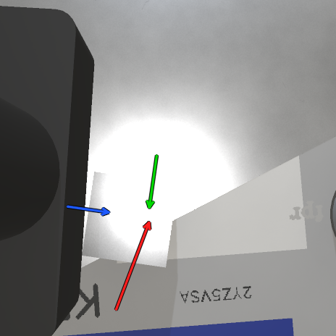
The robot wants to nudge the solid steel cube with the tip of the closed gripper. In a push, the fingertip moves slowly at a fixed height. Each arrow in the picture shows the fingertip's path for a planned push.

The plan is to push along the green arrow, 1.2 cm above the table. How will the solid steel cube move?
It slides, and turns clockwise by about 15° (seen from above).
